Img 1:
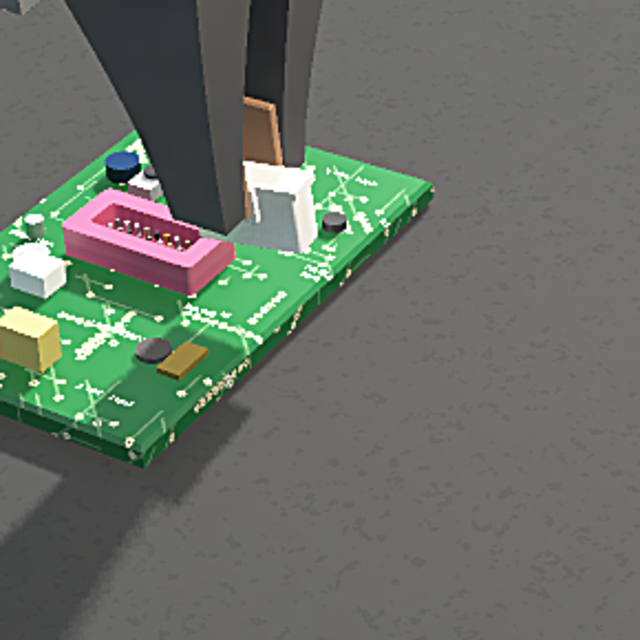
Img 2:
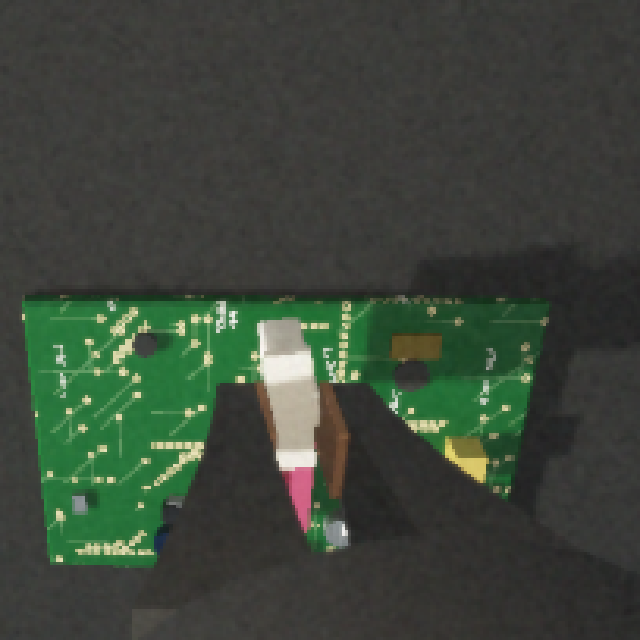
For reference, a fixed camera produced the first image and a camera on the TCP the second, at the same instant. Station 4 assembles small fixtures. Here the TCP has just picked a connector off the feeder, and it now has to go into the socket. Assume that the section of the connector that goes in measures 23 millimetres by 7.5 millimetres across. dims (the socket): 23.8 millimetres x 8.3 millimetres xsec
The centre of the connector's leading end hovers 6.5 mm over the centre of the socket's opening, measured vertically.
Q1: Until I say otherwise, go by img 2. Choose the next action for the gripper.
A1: Swing the connector's tail end 3° left and 5° towards the camera, pivoting on its leading end. Twist it 6° clockwise, as seen from its tail end. Shift the connector 3.7 mm left and 27.3 mm away from the camera. Then push it straight in.
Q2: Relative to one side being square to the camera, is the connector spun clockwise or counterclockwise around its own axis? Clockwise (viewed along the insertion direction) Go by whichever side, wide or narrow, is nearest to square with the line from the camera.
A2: Clockwise
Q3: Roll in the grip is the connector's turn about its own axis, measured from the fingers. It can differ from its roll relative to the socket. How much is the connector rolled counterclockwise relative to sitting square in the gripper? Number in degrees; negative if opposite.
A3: 7
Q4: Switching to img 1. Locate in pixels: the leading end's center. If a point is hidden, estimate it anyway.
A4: [259, 236]
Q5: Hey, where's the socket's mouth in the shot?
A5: [147, 226]
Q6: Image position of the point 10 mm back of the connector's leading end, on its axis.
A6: [251, 193]
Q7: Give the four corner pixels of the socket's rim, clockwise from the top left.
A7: [88, 221], [112, 202], [207, 232], [184, 252]
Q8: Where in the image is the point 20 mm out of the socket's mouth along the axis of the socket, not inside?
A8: [140, 142]
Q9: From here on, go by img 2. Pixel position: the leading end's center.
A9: [281, 371]
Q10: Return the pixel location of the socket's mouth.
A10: [273, 472]
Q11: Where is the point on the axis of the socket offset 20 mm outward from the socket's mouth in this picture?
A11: [277, 530]
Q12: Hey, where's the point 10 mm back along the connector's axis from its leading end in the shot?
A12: [287, 400]
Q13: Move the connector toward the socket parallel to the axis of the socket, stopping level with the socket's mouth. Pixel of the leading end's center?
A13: [280, 357]
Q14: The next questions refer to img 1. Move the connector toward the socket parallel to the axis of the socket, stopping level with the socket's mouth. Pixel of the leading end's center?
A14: [260, 264]
